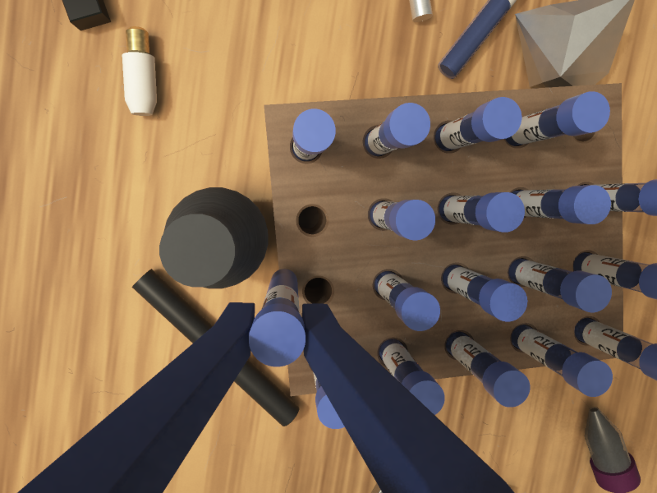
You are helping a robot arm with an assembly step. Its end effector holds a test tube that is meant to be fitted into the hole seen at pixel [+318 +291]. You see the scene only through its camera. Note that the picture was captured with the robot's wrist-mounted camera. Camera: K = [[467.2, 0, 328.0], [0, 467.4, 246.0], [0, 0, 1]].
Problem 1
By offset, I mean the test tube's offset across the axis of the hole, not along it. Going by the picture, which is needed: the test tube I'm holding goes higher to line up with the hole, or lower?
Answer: lower

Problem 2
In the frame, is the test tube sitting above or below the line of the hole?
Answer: Above

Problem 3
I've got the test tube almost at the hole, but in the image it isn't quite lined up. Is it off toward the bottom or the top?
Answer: top

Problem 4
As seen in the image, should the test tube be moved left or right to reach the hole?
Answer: Right
